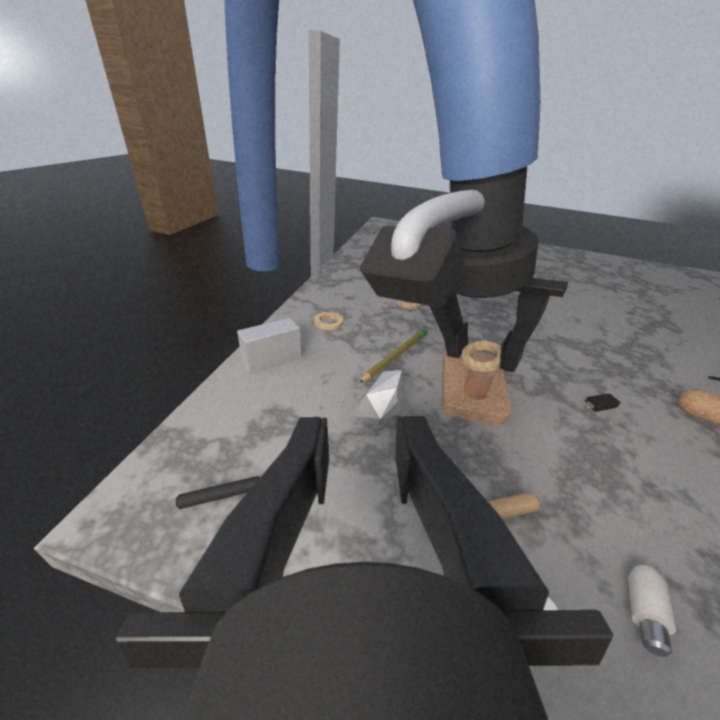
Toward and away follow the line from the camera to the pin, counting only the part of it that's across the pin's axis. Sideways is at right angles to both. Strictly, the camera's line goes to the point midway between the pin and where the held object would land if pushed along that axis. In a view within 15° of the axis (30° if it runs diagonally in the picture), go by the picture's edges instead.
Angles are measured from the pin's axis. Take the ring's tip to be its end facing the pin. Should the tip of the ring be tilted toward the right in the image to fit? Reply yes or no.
no
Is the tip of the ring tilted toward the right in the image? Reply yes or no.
yes
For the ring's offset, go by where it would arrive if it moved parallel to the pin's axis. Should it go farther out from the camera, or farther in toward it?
Farther out from the camera, 4.5 mm.
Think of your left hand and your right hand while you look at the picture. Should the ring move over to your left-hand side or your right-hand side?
It should move over to the right-hand side.
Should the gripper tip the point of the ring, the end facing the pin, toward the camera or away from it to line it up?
Toward the camera
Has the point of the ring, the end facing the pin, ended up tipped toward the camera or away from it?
Away from it
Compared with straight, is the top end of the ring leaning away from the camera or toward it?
Toward
